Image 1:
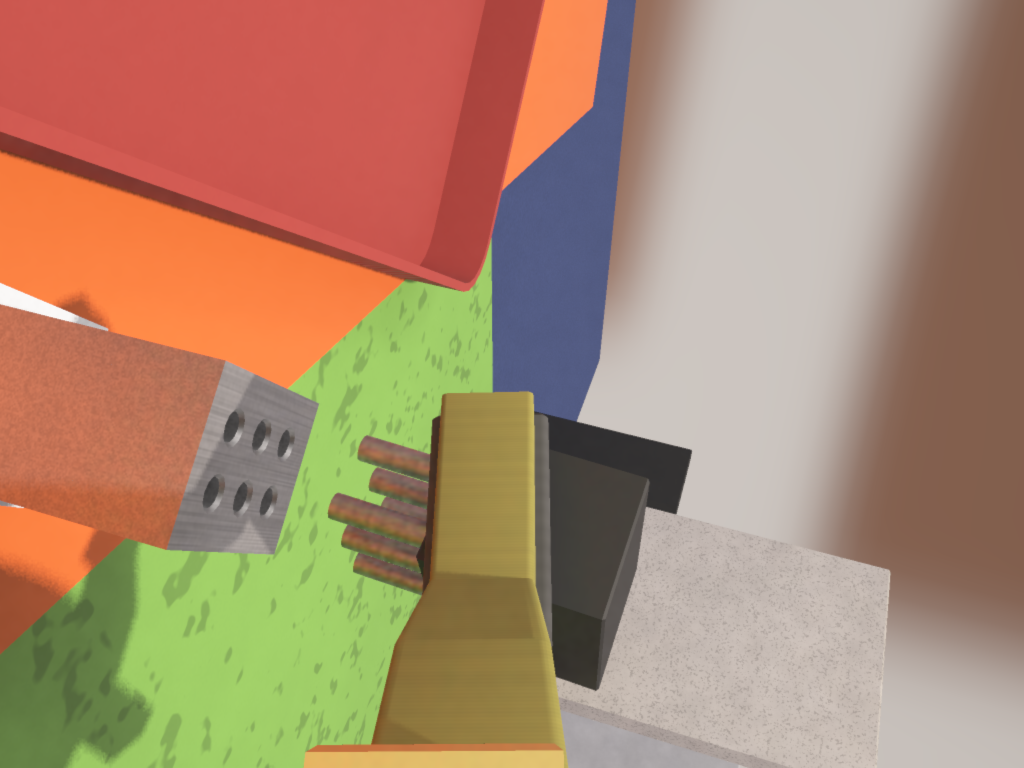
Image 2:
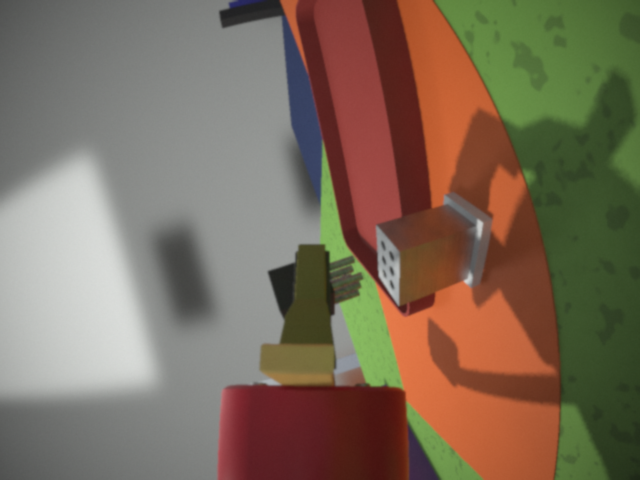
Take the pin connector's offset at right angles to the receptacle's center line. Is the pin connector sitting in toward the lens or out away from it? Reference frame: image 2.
in
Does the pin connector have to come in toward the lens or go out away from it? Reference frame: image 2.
out
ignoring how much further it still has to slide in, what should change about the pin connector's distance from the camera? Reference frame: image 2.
make it farther
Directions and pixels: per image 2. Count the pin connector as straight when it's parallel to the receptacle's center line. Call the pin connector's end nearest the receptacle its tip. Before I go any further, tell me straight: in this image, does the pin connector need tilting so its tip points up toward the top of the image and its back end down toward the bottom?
No
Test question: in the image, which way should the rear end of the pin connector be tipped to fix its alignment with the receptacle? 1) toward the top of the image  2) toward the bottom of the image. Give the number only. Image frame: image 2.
1
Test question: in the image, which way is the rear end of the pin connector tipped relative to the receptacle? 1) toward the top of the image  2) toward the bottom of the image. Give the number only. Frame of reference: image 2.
2
